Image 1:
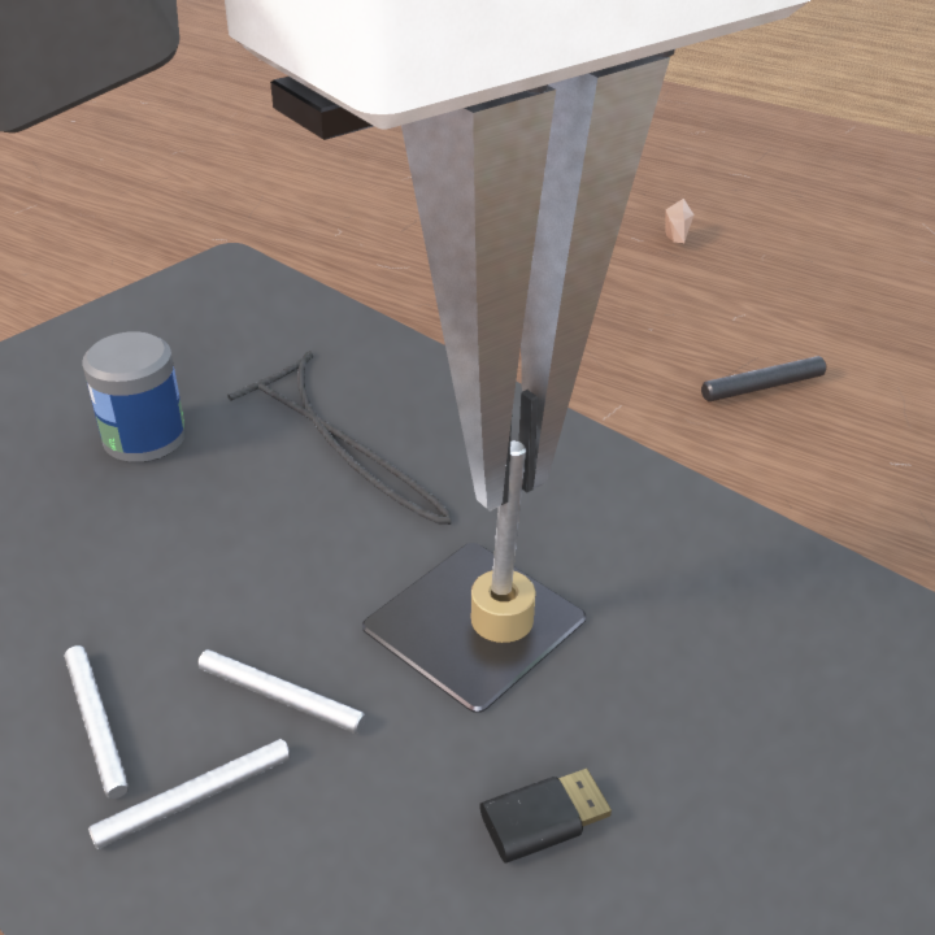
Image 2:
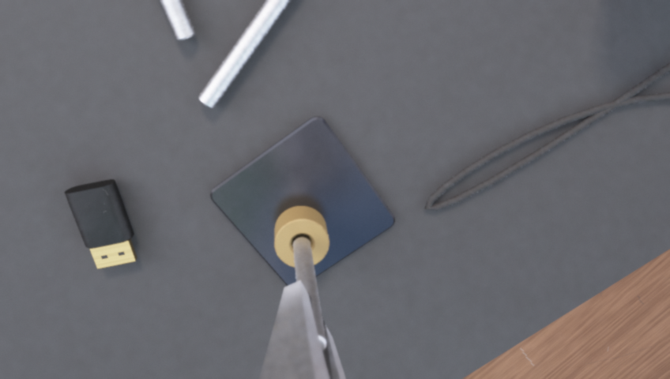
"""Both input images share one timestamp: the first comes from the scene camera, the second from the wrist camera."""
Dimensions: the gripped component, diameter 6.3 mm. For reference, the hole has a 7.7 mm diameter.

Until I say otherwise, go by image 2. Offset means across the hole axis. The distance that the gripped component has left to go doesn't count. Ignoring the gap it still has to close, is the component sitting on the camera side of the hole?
Yes

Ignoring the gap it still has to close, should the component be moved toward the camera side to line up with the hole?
No

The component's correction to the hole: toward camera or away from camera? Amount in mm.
Away from camera, 0.8 mm.

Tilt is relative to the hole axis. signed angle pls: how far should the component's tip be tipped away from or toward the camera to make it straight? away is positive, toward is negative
+3°

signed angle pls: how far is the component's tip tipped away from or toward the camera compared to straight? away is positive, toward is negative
-3°
